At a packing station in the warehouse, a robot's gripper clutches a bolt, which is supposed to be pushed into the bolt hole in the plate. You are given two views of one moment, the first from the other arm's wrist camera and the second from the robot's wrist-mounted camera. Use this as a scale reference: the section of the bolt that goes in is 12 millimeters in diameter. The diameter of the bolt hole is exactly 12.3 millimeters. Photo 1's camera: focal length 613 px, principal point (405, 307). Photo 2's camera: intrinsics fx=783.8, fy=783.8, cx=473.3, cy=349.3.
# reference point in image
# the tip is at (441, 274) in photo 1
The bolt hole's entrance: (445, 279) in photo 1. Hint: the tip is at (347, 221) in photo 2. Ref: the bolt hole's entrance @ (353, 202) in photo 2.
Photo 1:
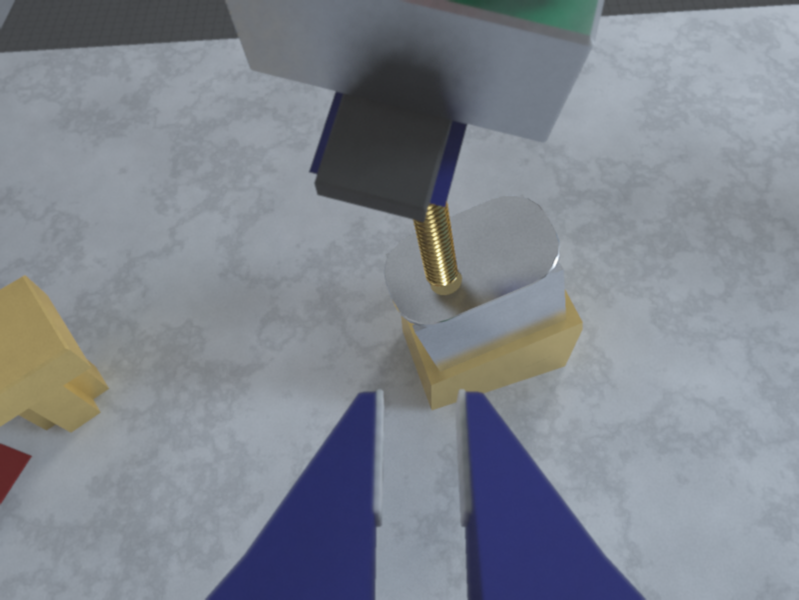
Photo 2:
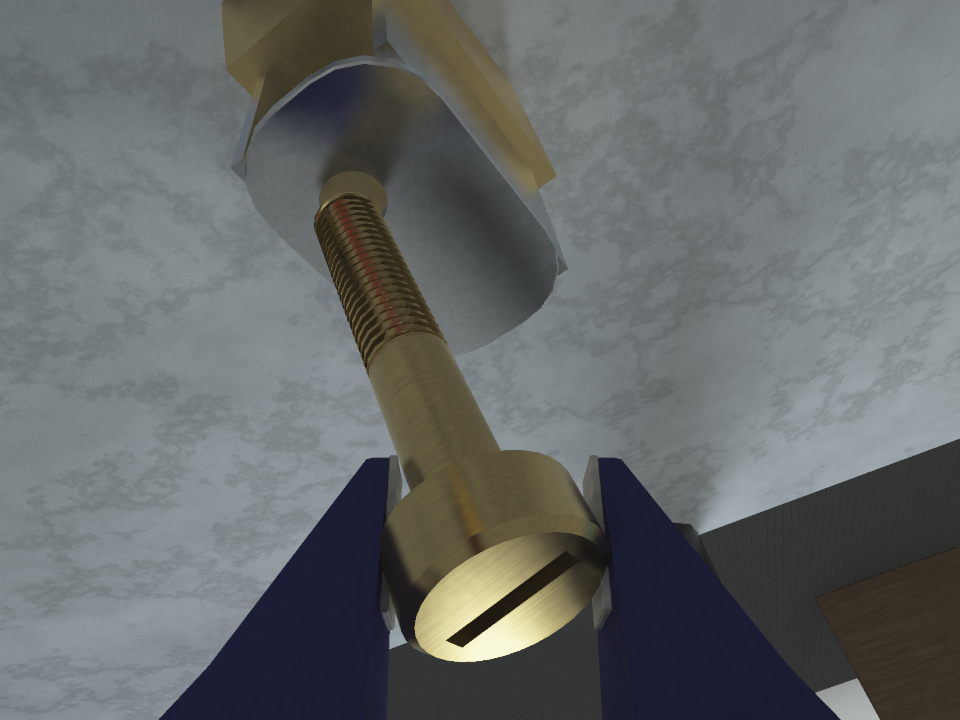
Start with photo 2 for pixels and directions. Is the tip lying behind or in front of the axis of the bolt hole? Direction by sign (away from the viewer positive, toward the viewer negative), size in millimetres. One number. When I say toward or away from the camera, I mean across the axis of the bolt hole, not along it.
0.4
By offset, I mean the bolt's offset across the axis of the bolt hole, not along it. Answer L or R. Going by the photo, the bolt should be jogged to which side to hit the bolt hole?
R
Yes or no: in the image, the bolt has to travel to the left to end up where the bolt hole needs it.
No
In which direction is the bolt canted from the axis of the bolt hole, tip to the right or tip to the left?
Left
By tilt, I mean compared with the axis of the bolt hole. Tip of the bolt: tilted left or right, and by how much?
Left by 13°
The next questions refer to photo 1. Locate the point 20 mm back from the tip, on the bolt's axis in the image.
(434, 235)
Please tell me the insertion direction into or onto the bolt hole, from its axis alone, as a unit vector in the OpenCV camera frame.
[0.25, 0.40, 0.88]
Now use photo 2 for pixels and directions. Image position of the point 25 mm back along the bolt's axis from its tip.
(382, 301)
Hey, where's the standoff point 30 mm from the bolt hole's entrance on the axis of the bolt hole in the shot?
(351, 297)
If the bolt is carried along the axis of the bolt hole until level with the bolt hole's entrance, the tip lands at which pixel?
(348, 204)
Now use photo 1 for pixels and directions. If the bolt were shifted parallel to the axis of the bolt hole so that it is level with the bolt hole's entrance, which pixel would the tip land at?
(445, 282)
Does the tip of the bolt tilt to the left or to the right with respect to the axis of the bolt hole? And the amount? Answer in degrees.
8° left
